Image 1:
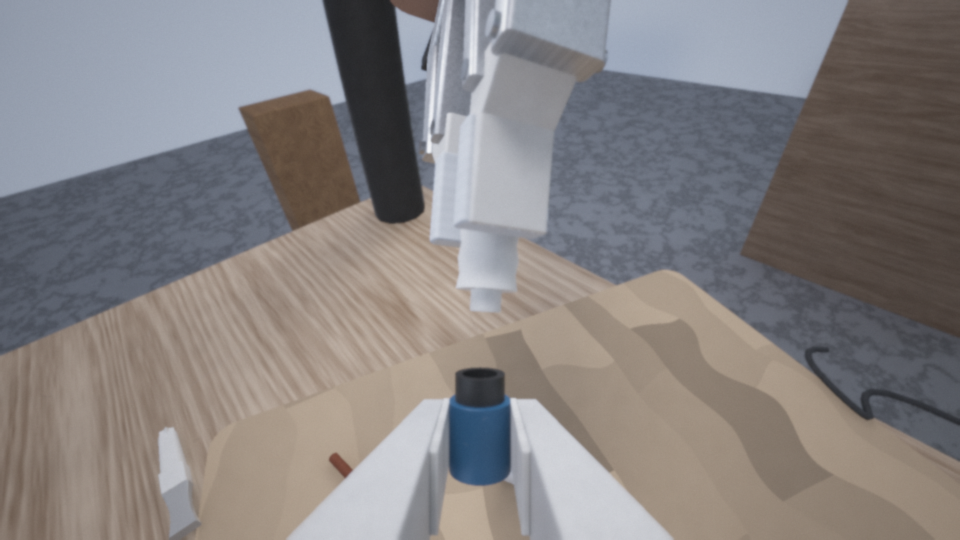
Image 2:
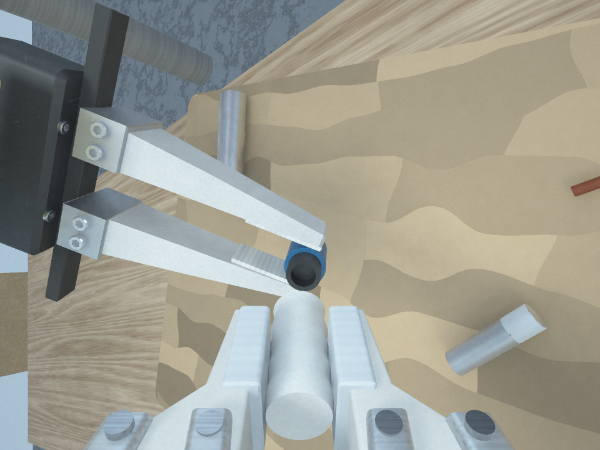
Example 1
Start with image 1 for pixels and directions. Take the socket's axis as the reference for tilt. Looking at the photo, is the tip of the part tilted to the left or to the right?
To the left.

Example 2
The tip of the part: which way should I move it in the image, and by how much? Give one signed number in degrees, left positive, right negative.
-3.4°

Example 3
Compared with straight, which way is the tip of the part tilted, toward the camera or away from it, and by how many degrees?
Toward the camera, 7.2°

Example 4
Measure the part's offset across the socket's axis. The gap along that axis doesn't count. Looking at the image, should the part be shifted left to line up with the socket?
Yes

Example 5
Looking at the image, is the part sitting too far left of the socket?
No

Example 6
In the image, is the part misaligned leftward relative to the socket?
No
